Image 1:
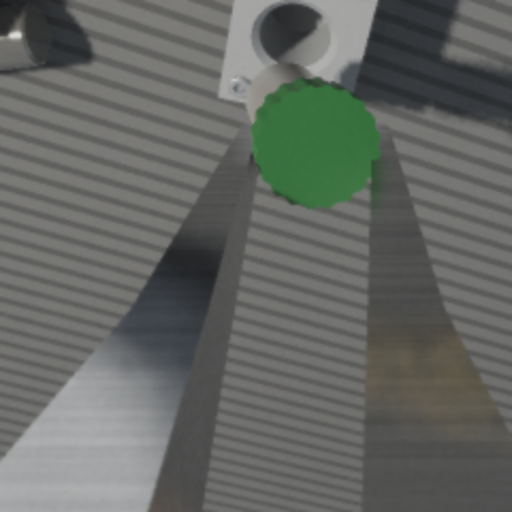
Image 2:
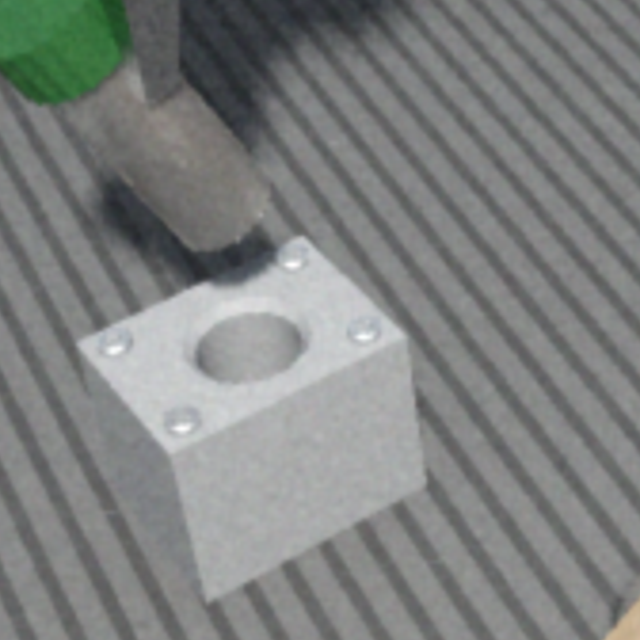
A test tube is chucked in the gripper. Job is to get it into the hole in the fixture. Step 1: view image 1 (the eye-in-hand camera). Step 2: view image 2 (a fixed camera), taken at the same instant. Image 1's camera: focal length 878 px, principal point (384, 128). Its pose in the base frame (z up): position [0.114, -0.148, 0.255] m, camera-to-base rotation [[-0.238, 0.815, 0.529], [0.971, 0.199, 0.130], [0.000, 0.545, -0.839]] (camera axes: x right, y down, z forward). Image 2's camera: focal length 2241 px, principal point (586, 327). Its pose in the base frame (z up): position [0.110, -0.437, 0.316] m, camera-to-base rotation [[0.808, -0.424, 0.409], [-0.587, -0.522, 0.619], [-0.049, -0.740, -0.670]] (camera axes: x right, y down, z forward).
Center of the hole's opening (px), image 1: (294, 39)
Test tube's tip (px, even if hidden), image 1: (284, 100)
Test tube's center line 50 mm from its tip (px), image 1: (314, 142)
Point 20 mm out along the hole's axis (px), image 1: (287, 75)
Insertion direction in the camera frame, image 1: [0.00, -0.54, 0.84]
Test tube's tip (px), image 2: (229, 211)
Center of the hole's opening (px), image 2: (247, 339)
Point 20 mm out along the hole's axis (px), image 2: (230, 256)
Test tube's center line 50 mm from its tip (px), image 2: (55, 23)
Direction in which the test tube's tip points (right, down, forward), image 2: [0.45, 0.57, 0.69]
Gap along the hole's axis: 29 mm
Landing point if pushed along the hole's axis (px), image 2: (253, 334)
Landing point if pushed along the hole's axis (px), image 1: (295, 45)
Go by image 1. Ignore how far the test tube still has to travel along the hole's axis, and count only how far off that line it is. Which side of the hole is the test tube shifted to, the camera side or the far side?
The far side, 2 mm.
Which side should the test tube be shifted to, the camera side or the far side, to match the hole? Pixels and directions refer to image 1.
The camera side, 2 mm.
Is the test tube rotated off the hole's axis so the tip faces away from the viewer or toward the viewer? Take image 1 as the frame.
Away
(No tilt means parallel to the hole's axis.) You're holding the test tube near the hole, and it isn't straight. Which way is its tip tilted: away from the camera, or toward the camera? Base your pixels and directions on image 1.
away
